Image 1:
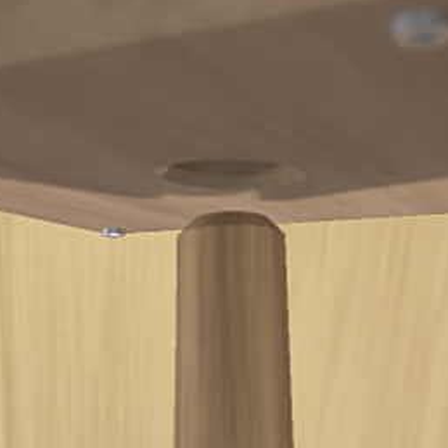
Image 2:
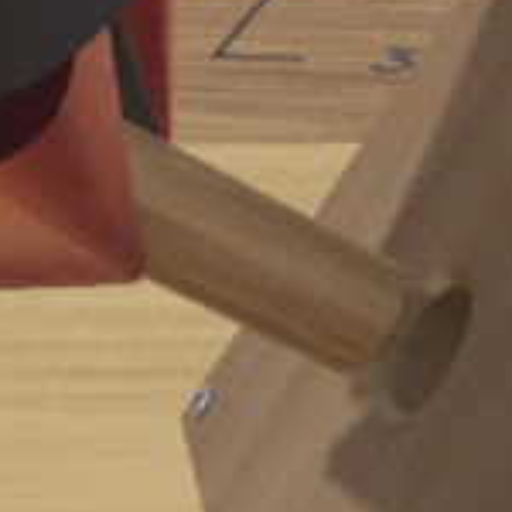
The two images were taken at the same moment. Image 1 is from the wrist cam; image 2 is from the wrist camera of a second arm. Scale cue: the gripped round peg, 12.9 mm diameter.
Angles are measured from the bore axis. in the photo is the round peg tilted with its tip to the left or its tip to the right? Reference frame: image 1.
left

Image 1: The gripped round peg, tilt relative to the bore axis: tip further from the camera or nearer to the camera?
further

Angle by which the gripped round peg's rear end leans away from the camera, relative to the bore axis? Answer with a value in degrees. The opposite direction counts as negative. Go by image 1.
-4

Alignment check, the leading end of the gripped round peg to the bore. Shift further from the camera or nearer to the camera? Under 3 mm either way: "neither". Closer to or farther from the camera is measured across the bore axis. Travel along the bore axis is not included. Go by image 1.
neither
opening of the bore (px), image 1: (232, 175)
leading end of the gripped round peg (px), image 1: (231, 219)
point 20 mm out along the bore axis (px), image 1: (228, 351)
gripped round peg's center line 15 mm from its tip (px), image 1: (232, 353)
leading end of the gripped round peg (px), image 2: (380, 324)
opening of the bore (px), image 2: (422, 344)
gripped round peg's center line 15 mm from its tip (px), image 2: (262, 264)
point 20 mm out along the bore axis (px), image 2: (260, 266)
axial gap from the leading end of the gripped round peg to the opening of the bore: 5.3 mm
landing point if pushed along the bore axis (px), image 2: (422, 344)
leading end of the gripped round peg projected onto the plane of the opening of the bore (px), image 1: (232, 175)

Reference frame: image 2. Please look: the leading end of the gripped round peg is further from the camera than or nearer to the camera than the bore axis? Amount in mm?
0.0 mm
